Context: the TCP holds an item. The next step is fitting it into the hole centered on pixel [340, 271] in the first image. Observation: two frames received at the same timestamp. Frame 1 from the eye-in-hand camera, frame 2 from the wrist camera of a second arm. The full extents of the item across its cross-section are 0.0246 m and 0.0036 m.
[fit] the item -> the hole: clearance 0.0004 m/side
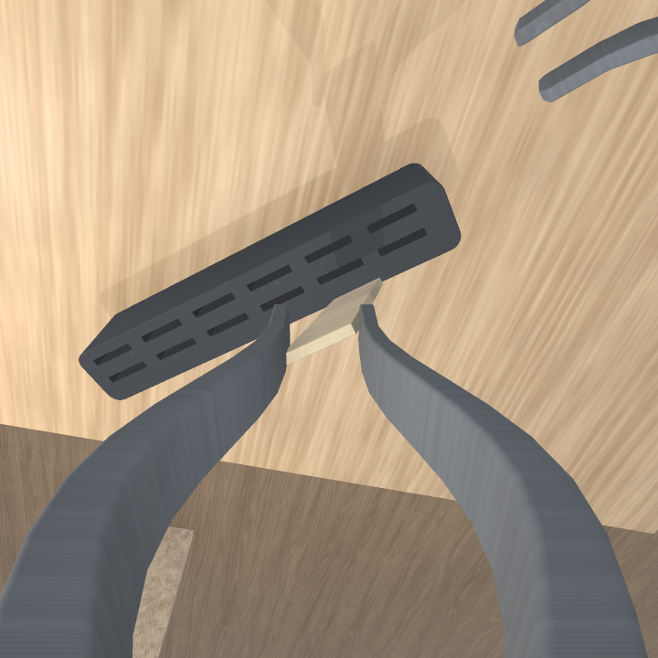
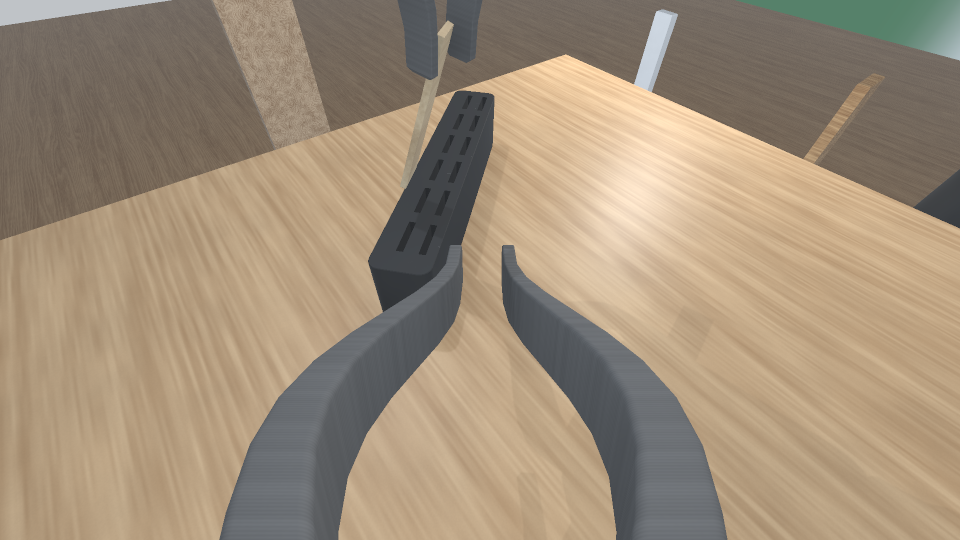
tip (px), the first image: [358, 291]
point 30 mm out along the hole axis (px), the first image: [342, 296]
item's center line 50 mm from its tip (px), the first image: [338, 317]
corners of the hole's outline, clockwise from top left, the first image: [316, 278], [360, 257], [364, 264], [320, 285]
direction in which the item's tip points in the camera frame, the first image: [0.21, -0.27, 0.94]
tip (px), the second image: [408, 176]
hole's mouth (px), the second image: [422, 199]
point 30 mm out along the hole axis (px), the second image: [417, 159]
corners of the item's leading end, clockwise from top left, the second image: [411, 165], [416, 167], [405, 189], [399, 186]
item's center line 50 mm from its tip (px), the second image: [428, 98]
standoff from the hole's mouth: 21.9 mm
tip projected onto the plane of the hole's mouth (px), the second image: [412, 205]
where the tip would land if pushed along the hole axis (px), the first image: [355, 273]

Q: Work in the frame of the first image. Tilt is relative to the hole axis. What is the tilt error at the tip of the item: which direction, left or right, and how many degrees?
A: Right, 10°

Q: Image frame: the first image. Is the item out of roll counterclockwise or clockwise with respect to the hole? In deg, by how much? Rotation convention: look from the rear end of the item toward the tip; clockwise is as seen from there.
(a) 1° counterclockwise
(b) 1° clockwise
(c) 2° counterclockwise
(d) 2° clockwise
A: c

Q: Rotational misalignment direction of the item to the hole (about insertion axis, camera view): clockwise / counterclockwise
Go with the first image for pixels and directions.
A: counterclockwise

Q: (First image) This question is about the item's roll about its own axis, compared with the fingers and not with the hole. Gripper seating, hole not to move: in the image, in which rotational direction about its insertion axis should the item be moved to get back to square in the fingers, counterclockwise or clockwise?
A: Clockwise

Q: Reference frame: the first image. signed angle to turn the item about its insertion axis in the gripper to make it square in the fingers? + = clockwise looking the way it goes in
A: +28°

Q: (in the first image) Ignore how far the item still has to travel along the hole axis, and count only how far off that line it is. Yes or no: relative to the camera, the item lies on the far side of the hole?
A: Yes

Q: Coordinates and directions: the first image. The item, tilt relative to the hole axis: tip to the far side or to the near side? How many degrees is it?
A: far side, 15°

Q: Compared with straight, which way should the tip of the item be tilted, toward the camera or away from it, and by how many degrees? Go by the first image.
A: Toward the camera, 15°

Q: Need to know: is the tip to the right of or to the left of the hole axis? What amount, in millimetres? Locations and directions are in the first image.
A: right, 7.7 mm
